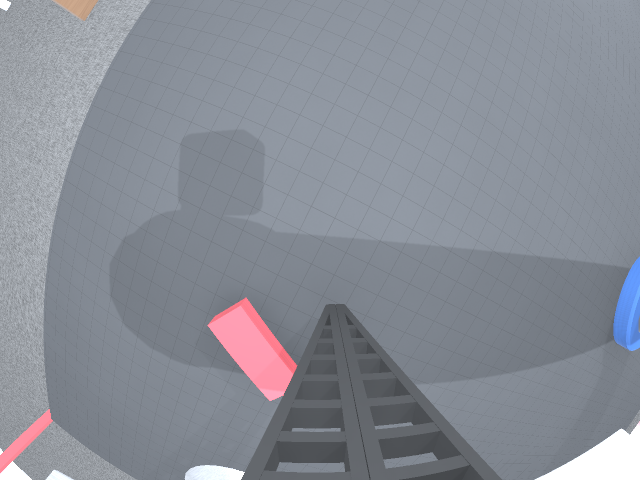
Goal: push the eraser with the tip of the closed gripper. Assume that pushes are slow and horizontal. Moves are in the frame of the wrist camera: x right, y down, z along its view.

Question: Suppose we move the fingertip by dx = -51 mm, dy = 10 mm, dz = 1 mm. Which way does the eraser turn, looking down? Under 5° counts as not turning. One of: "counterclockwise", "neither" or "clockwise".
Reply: counterclockwise

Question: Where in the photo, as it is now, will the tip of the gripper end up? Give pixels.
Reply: [231, 326]

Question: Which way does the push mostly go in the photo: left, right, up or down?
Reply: left

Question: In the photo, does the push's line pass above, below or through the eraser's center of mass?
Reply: Above it
